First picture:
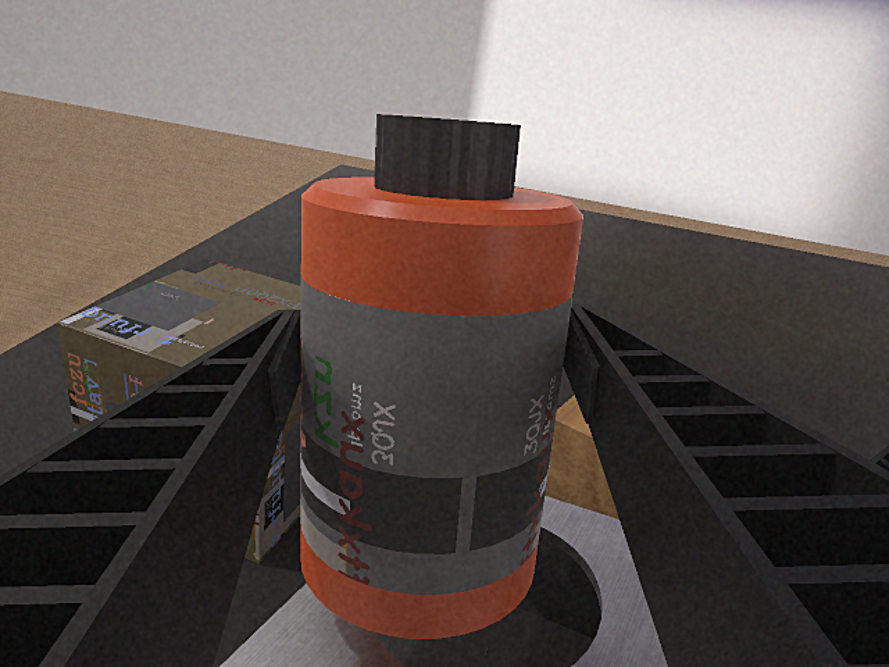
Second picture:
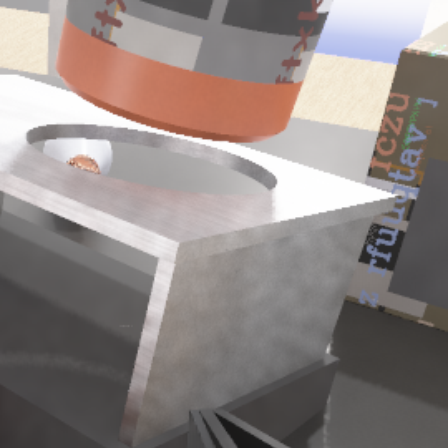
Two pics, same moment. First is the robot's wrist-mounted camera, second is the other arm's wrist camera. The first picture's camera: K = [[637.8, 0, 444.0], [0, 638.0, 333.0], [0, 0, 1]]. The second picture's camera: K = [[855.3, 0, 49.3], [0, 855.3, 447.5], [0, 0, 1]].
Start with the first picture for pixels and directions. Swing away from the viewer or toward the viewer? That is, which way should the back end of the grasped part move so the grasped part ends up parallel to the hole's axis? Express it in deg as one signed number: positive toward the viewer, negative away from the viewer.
4
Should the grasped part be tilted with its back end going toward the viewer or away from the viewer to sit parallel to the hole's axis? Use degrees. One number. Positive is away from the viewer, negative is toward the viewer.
-4
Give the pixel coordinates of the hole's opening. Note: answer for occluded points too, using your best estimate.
(483, 588)
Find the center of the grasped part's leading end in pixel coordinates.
(418, 558)
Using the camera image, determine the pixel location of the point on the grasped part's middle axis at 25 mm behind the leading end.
(425, 454)
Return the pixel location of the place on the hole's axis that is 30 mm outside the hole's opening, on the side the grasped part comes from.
(485, 473)
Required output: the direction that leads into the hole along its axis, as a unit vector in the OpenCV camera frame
[0.01, 0.92, 0.38]
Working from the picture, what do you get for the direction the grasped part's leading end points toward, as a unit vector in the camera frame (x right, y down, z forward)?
[-0.07, 0.95, 0.31]
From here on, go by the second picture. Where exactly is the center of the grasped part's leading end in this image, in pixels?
(169, 101)
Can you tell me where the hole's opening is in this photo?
(151, 155)
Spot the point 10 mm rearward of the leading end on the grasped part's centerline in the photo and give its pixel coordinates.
(183, 50)
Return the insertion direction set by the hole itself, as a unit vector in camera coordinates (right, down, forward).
[-0.15, 0.84, 0.51]
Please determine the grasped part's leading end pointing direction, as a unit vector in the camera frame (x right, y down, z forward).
[-0.20, 0.78, 0.59]
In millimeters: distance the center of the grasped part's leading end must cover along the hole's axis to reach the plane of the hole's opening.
8 mm
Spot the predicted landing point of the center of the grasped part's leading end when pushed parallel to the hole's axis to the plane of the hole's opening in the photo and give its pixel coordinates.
(160, 143)
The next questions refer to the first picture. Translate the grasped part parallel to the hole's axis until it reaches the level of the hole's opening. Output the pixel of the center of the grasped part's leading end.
(419, 588)
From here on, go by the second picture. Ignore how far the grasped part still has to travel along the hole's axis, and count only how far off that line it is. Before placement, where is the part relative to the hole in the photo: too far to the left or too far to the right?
It's too far to the right.
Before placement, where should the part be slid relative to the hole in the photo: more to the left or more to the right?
It should be slid more to the left.
